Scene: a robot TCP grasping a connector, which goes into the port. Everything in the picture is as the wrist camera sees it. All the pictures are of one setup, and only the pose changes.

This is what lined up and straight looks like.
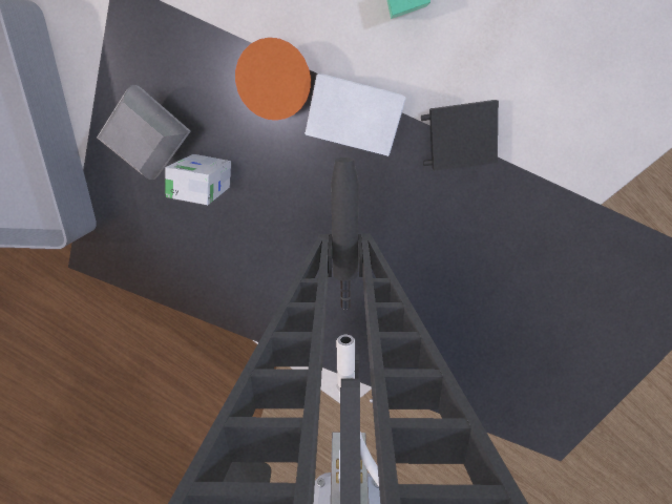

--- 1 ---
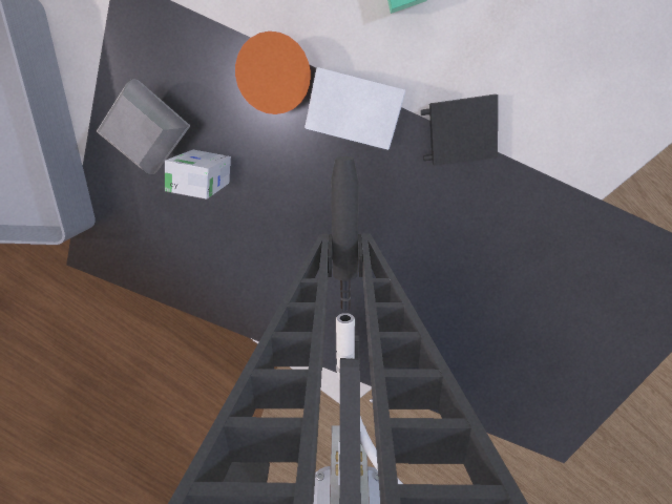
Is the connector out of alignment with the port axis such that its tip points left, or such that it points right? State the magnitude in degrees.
0°
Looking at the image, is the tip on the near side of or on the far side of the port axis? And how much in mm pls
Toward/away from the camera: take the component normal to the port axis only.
near side, 2.5 mm
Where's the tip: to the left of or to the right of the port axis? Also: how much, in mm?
right, 0.1 mm
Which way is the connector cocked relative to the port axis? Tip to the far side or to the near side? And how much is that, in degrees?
near side, 1°
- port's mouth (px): (345, 318)
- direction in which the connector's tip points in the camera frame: [0.02, 0.90, 0.43]
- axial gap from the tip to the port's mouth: 6.1 mm

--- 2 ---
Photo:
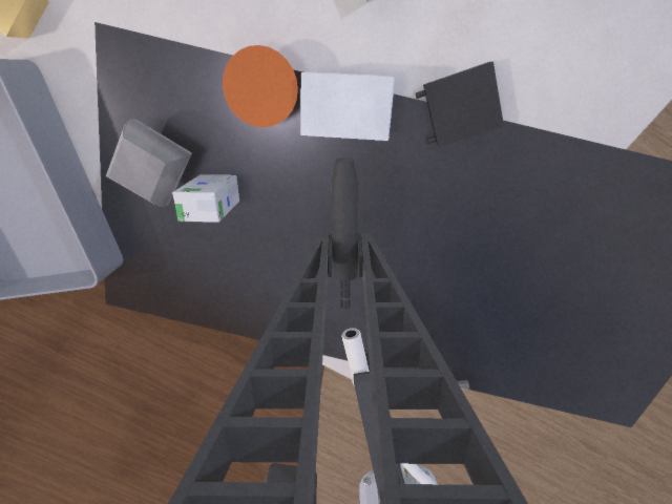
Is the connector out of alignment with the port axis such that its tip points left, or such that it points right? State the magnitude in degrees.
left, 11°
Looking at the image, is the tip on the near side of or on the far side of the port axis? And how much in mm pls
far side, 2.7 mm
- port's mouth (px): (350, 333)
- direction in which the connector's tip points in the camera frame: [0.02, 0.89, 0.46]
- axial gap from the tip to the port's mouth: 10.2 mm

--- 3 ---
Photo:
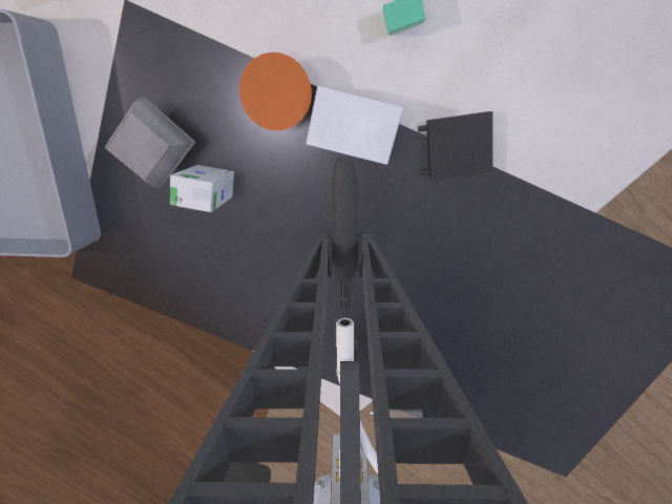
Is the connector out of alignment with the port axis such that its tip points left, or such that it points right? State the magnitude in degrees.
0°
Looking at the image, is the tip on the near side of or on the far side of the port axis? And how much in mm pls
near side, 7.1 mm
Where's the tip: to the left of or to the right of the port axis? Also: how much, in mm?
right, 0.2 mm
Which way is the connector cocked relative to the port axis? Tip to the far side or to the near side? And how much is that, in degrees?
far side, 3°
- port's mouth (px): (345, 322)
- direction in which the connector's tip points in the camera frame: [0.02, 0.89, 0.46]
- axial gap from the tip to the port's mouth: 11.5 mm

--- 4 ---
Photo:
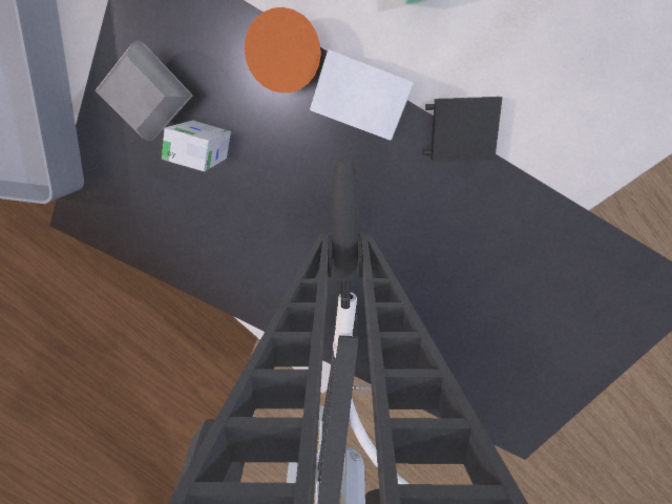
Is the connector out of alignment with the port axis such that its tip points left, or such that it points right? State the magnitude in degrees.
right, 6°
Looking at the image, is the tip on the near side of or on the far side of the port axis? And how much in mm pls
near side, 7.9 mm
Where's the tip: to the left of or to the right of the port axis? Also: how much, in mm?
left, 0.5 mm
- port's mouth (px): (348, 296)
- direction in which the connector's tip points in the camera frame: [0.02, 0.89, 0.46]
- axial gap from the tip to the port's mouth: 0.5 mm

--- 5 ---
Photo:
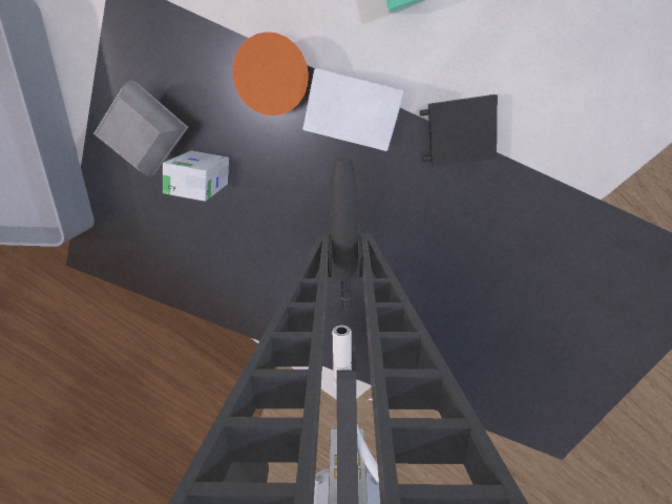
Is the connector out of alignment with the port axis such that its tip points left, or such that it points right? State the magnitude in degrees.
right, 1°
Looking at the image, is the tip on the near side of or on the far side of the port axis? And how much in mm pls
near side, 0.1 mm
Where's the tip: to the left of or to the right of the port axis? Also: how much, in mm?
right, 1.9 mm
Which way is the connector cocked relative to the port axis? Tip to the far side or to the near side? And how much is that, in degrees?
near side, 1°
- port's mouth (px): (341, 330)
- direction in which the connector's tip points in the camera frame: [0.04, 0.89, 0.45]
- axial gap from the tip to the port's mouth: 10.5 mm
